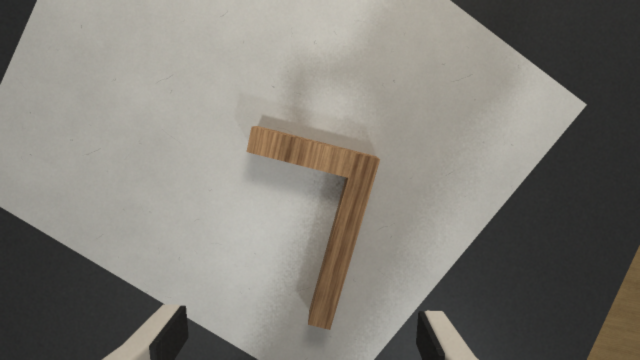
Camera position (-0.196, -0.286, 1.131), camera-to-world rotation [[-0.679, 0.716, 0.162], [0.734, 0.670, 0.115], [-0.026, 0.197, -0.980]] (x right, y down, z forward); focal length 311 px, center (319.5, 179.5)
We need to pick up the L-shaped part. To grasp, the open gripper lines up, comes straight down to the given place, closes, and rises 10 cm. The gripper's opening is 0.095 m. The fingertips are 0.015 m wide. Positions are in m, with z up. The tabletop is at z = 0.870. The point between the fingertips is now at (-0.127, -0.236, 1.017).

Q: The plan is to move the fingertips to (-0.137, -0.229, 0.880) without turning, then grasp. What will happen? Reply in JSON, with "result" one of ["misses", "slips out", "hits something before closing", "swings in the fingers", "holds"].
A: {"result": "holds"}
